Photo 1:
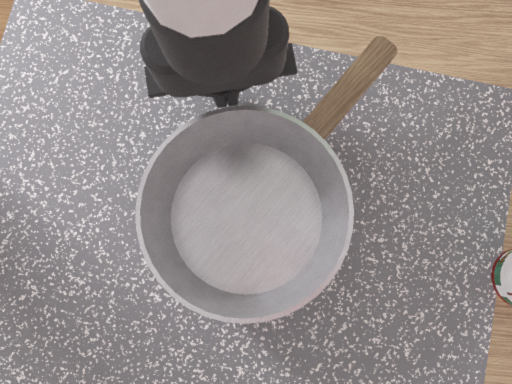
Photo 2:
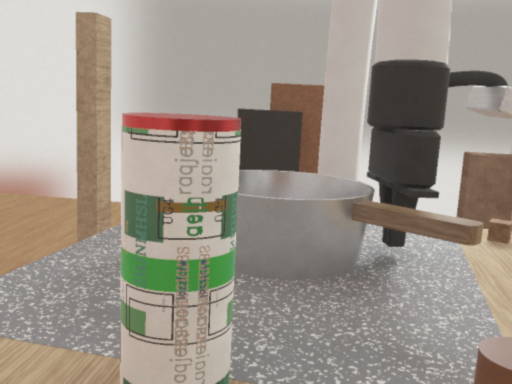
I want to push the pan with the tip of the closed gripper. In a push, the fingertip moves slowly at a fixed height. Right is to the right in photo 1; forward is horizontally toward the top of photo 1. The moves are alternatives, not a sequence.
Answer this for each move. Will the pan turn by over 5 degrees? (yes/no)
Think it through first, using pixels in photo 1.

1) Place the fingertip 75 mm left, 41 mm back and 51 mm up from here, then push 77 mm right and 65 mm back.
Center of mass: (249, 210)
Path: (124, 125) to (222, 208)
Looking along the push, its line passes 14 mm right of the center of mass.
Pushing on the right turns it counterclockwise.
Answer: yes

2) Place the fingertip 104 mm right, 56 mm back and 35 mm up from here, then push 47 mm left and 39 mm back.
Center of mass: (249, 210)
Path: (350, 149) to (292, 197)
Looking along the push, its line passes 15 mm left of the center of mass.
Pushing on the left turns it clockwise.
Answer: yes

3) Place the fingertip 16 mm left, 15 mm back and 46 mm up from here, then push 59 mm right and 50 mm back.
Center of mass: (249, 210)
Path: (202, 95) to (276, 156)
Looking along the push, its line passes 44 mm left of the center of mass.
Pushing on the left turns it clockwise.
Answer: yes
